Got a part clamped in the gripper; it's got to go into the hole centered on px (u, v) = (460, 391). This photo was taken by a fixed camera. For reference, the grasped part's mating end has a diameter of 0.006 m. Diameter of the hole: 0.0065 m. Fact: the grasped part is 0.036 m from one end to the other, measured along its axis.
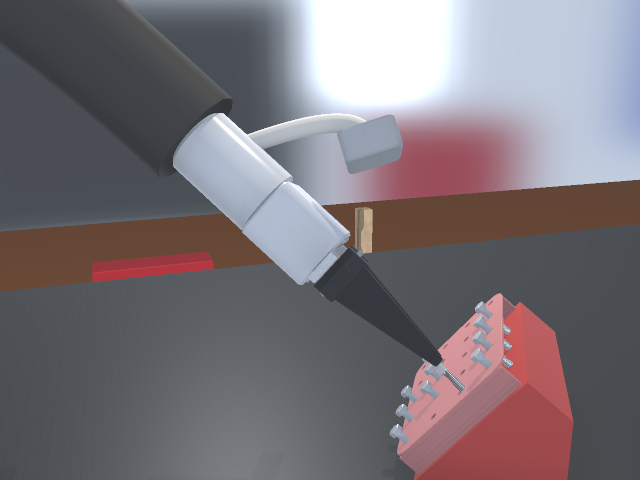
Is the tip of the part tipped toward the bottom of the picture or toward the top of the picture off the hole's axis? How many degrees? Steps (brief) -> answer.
Tip at x=463, y=390
20 mm back along its center line: x=442, y=369
If it were straight, that would be at x=442, y=371
The difference has a component of 1.8 px toward the top of the picture
At about 1.41 px/mm, that's 1.8 / 1.41 = 1.3 mm
Its rear end leans asin(1.3 / 20) = 4° that way, so its tip points toward the bottom of the picture
Answer: 4° down
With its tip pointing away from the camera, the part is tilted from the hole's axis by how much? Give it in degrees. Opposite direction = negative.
-13
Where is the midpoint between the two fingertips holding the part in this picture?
x=438, y=361
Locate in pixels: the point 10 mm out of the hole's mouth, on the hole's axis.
x=450, y=383
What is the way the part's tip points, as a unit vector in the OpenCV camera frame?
[0.70, 0.68, -0.23]
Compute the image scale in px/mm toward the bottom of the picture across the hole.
1.3
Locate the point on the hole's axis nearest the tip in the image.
x=451, y=383
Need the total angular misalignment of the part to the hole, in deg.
13
